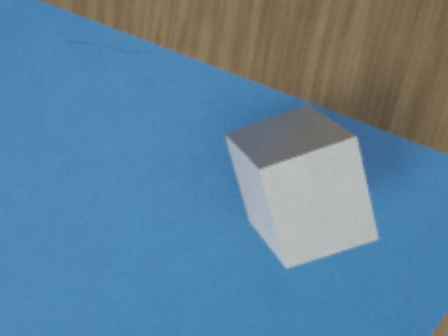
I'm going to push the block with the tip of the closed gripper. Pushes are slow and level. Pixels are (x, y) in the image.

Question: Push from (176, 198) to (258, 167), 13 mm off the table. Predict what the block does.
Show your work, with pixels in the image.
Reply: In the image, it goes mostly right.
The center of mass is at (297, 183). Projected to the push's height, it's at (289, 176).
The push's line passes above the center of mass.
Pushing right, above the center of mass, turns it clockwise.
Answer: It slides, and turns clockwise by about 20° (seen from above).
